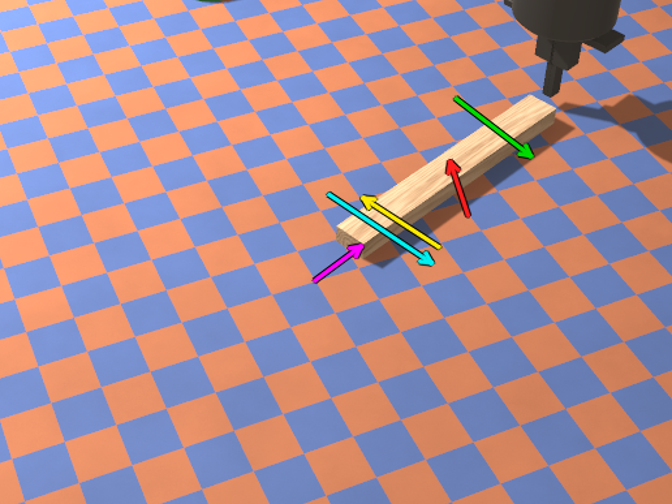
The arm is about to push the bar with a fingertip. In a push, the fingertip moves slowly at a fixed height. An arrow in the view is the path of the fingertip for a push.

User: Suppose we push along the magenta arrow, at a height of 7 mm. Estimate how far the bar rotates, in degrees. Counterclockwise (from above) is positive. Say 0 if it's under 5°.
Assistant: 0
